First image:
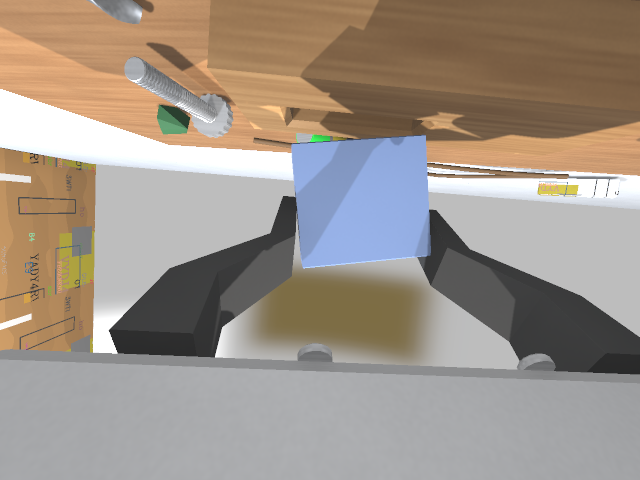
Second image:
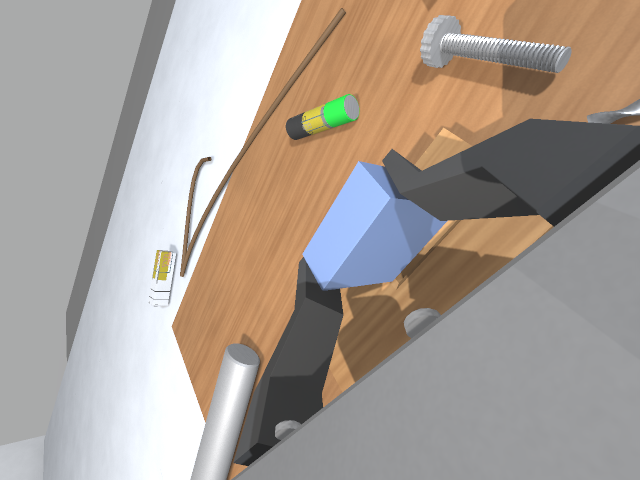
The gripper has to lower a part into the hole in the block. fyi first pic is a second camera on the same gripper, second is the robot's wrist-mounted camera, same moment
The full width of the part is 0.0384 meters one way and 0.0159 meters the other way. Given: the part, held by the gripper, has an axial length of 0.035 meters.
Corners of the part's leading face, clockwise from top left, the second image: (430, 176), (461, 206), (392, 281), (371, 251)
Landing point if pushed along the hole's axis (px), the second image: (419, 234)
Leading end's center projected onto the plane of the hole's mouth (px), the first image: (356, 122)
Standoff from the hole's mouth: 6.5 mm

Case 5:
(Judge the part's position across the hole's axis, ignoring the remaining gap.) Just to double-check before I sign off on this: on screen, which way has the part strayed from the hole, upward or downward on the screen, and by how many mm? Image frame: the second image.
Downward, 1.2 mm

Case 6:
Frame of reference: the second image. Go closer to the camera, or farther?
Farther.

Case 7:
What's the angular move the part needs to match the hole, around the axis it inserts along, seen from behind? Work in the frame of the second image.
4 degrees counterclockwise

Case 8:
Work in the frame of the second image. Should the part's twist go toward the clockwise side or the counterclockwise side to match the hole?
counterclockwise
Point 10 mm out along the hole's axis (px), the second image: (401, 225)

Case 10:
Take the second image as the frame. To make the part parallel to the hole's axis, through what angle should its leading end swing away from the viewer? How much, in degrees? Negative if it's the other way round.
+4

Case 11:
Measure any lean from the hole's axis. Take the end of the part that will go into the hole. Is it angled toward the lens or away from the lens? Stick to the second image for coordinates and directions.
Toward the lens
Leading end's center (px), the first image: (354, 144)
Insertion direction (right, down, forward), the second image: [0.70, 0.12, 0.70]
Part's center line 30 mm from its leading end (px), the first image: (360, 241)
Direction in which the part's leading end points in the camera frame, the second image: [0.79, -0.01, 0.62]
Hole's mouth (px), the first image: (354, 124)
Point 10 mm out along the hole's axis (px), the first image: (351, 157)

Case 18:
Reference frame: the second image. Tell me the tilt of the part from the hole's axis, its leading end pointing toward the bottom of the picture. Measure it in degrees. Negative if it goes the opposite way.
-9

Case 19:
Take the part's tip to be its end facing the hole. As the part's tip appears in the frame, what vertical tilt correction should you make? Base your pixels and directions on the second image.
Tip tilted down
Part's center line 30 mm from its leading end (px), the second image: (351, 230)
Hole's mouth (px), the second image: (415, 229)
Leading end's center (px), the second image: (410, 231)

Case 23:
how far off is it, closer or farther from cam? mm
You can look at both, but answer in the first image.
closer, 2.5 mm

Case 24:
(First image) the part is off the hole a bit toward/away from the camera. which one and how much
toward, 2.5 mm
